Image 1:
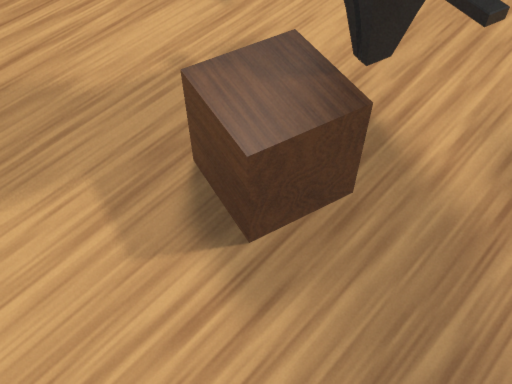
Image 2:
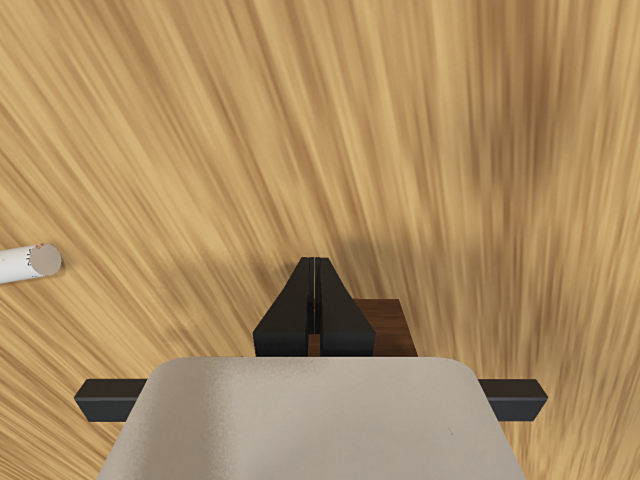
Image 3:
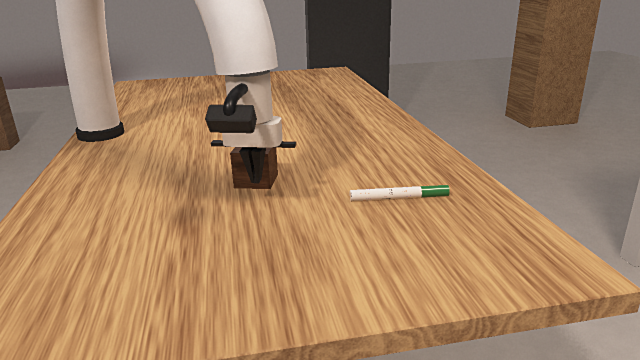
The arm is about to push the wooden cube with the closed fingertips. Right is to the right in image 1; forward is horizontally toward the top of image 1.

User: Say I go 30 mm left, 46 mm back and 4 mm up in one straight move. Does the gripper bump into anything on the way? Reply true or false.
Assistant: true
